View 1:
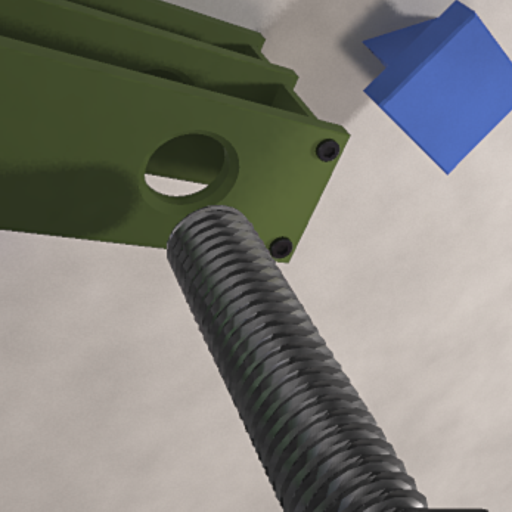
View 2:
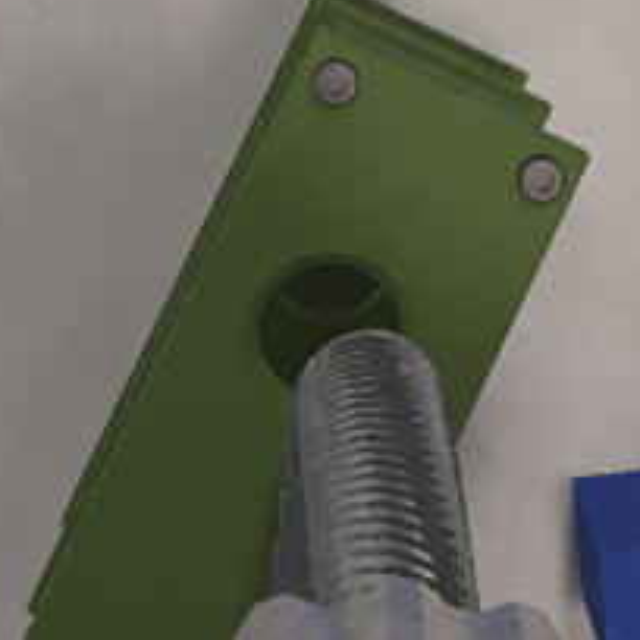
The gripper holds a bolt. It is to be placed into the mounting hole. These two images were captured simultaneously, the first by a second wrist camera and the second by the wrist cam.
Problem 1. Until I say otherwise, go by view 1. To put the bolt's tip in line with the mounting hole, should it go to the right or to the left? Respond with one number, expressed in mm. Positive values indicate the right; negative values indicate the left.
2.8

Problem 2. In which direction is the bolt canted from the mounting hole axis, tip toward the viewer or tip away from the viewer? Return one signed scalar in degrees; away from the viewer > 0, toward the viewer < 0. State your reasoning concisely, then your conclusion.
If it were straight, the bolt would be seen about 38° from end-on
It's seen about 38° from end-on
Its tail end leans 38 - 38 = 0°
Answer: 0

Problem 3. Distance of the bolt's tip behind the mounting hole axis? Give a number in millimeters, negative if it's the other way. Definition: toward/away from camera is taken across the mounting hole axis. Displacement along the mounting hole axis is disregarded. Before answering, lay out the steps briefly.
View 1: tip at (208, 239), mounting hole at (190, 173)
View 2: tip at (370, 404), mounting hole at (329, 340)
Let g be the gap along the axis, d the offset away from view 1's camera, and s the offset to the right in view 1
s ≈ -2.8 mm
In view 1 it looks 15.7 mm out along the axis: 0.55 g + 0.84 d + 0.01 s = 15.7
In view 2 it looks 5.3 mm across the axis (right is positive): 0.96 d - 0.29 s = 5.3
Solving: g = 21.5 mm, d = 4.7 mm
Answer: 4.7

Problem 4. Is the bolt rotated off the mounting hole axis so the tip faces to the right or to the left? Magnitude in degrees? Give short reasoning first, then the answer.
Tip at (208, 239)
50 mm back along its center line: (287, 383)
If it were straight, that would be at (280, 388)
The difference has a component of 8.1 px to the right
At about 5.78 px/mm, that's 8.1 / 5.78 = 1.4 mm
Its tail end leans asin(1.4 / 50) = 2° that way, so its tip points to the left
Answer: 2° left
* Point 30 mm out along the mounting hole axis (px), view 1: (223, 239)
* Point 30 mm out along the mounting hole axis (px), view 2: (328, 419)
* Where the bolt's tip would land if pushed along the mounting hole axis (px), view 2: (367, 349)
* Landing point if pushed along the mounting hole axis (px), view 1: (186, 192)

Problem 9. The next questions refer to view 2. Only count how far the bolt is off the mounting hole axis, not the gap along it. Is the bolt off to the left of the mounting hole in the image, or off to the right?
It's off to the right.

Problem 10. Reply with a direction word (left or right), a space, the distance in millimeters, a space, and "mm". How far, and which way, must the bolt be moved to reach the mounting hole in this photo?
left 5.2 mm

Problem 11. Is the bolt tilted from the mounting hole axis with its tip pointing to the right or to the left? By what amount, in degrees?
1° right
